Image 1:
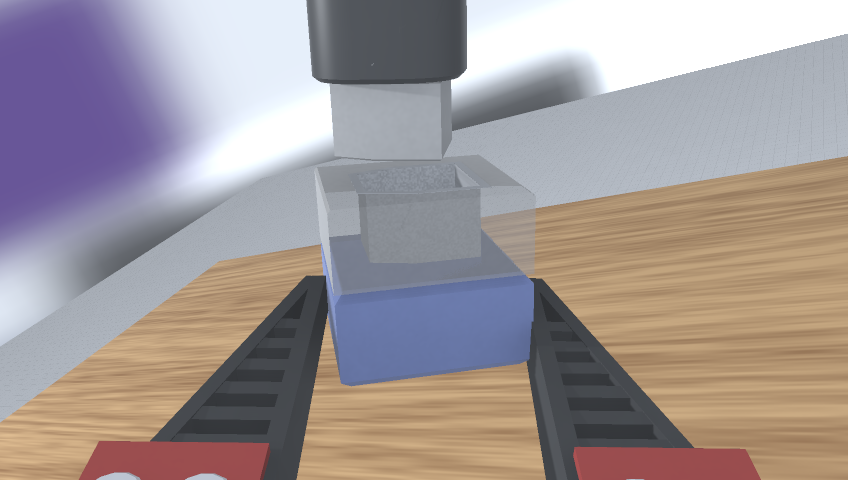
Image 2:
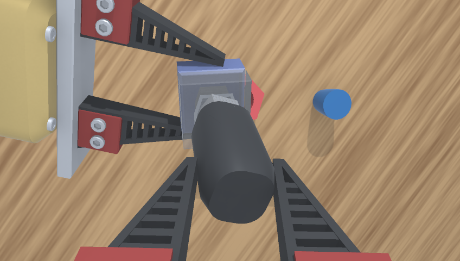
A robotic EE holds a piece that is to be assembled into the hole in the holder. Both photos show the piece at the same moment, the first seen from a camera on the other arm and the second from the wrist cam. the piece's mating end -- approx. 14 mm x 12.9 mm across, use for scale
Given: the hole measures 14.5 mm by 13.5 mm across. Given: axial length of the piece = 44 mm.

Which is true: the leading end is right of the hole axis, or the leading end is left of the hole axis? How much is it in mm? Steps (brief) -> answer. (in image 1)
Leading end at (394, 150), hole at (414, 178)
Gap along the axis ≈ 4.0 mm
Pushed straight in, it lands at (396, 180)
Its miss has a component of 18.6 px left
Scale that way ≈ 7.44 px/mm
Offset = 18.6 / 7.44 = 2.5 mm
=> 2.5 mm left
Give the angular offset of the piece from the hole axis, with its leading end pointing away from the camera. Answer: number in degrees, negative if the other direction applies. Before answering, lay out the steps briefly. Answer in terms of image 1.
If it were straight, the piece would be seen about 79° from end-on
It's seen about 78° from end-on
Its tail end leans 79 - 78 = 1° towards the camera, so its leading end points away from the camera
=> 1
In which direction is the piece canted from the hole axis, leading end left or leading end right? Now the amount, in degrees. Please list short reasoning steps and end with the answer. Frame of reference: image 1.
Leading end at (394, 150)
10 mm back along its center line: (391, 73)
If it were straight, that would be at (391, 73)
The difference has a component of 0.4 px right
At about 7.85 px/mm, that's 0.4 / 7.85 = 0.1 mm
Its tail end leans asin(0.1 / 10) = 1° that way, so its leading end points left
=> 1° left
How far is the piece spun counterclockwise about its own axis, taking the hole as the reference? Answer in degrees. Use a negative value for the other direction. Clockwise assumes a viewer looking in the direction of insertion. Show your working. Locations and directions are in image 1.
Across its leading end, its midline runs from (343, 150) to (447, 150)
Matched to the hole, that would run from (341, 154) to (446, 147)
So it's rolled about 19° clockwise
=> -19
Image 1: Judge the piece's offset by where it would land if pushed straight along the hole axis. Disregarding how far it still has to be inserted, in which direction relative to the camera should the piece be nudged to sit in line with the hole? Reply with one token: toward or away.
away
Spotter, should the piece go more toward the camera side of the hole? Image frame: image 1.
No
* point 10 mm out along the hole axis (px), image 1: (411, 103)
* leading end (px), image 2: (217, 115)
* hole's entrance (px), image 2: (216, 116)
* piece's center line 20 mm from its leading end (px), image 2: (226, 146)
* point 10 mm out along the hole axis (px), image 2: (220, 130)
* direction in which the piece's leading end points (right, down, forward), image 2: [-0.16, -0.50, 0.85]
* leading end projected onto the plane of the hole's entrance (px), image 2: (216, 109)
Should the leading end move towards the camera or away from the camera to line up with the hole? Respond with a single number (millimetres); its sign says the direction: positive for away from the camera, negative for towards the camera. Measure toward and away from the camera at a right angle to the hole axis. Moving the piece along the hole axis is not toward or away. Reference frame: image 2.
2.5
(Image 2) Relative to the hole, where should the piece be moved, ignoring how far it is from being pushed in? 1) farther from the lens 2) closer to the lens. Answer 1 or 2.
1
